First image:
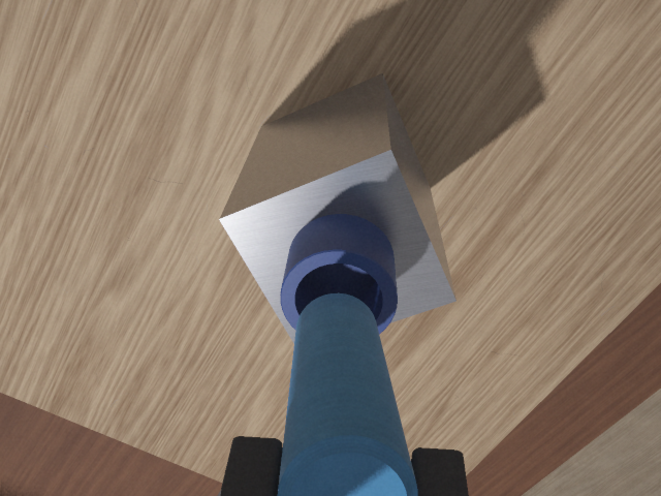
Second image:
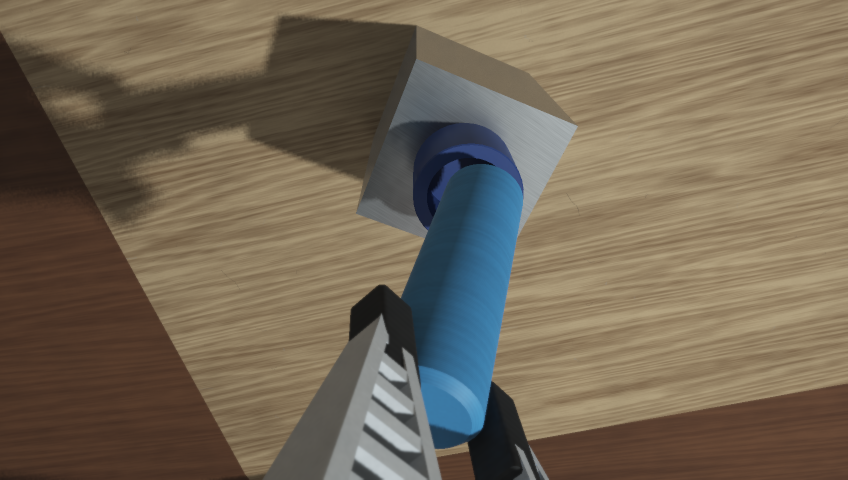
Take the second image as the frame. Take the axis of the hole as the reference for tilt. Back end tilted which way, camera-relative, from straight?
Away from the camera.

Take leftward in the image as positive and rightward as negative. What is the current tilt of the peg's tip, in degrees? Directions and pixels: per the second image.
-16°

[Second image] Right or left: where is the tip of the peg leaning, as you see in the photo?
right

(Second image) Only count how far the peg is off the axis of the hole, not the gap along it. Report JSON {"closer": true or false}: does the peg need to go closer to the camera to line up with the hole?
{"closer": false}

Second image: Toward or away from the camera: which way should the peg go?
Away from the camera

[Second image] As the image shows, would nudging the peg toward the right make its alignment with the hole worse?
Yes

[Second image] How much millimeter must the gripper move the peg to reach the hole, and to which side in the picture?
5 mm to the left

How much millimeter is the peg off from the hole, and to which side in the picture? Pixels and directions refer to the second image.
5 mm to the right
